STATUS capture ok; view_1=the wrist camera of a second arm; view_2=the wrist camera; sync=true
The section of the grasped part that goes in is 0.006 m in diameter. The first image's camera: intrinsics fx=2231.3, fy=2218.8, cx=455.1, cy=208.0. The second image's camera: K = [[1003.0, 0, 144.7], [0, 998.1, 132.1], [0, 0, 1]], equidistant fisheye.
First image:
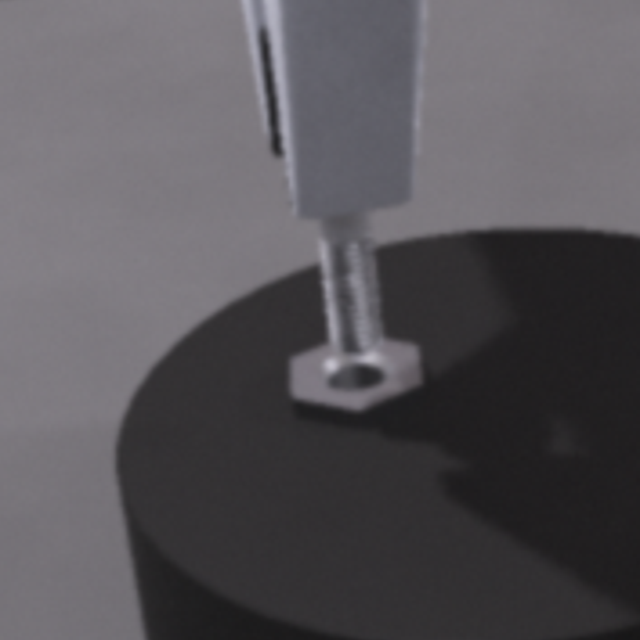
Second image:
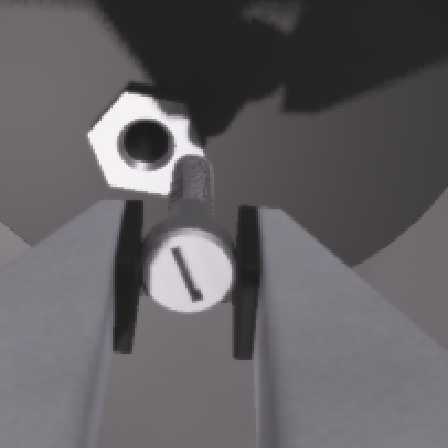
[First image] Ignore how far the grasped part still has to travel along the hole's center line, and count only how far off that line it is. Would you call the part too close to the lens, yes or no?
Yes
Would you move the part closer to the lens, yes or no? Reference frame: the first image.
No
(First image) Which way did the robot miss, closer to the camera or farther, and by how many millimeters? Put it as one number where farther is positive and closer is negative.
-7 mm
